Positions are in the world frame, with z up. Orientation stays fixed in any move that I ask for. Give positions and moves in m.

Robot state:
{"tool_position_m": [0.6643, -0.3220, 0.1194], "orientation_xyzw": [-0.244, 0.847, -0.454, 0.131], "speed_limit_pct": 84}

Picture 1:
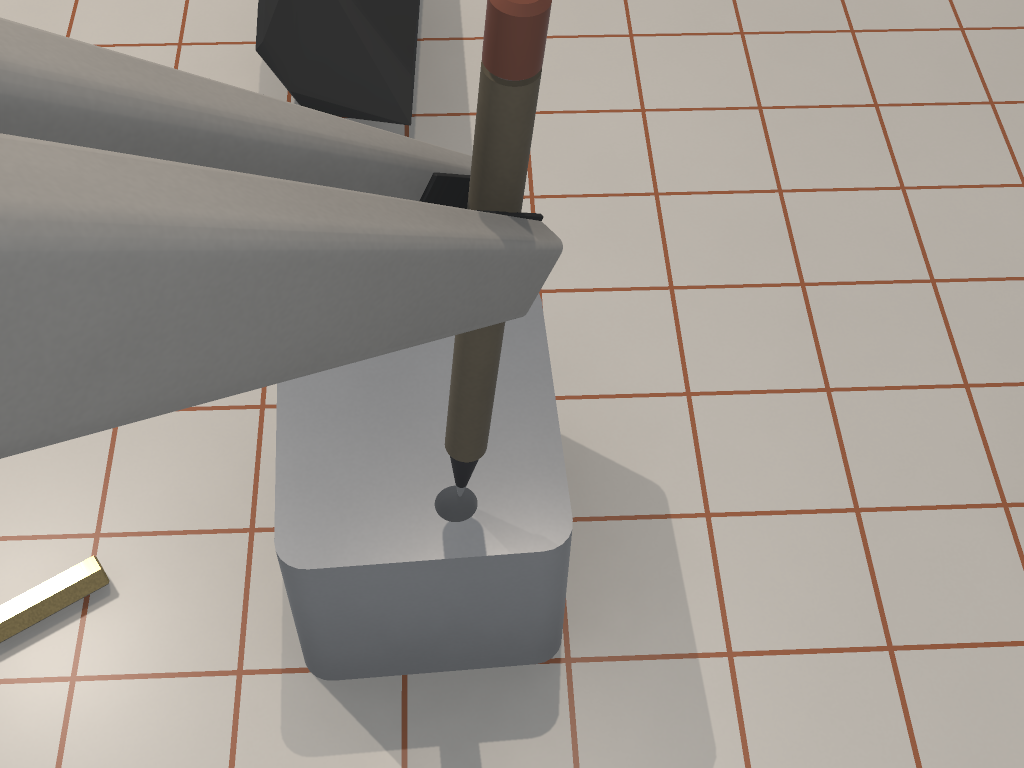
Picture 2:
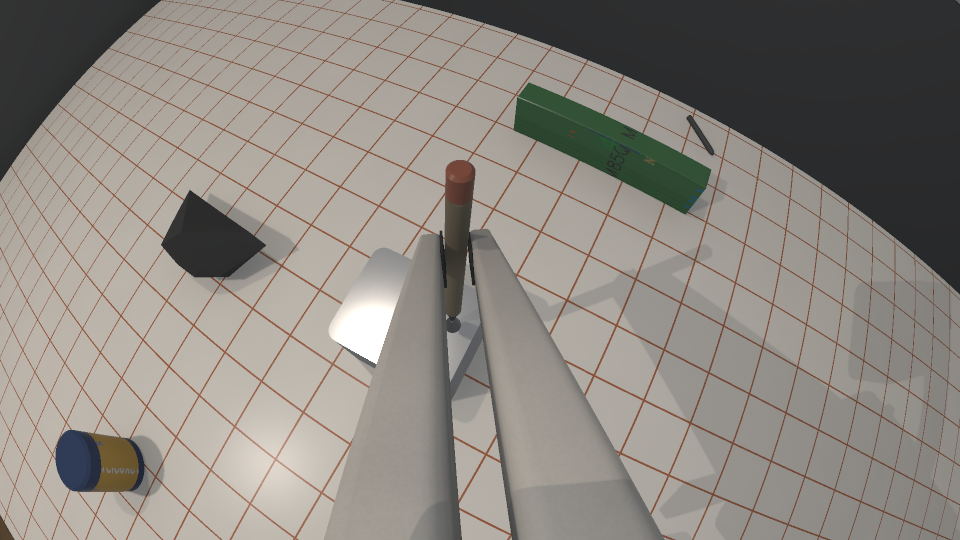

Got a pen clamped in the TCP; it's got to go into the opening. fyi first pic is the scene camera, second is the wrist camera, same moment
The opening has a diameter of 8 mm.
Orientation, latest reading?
[-0.244, 0.847, -0.454, 0.131]

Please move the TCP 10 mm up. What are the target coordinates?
[0.6643, -0.3220, 0.1294]
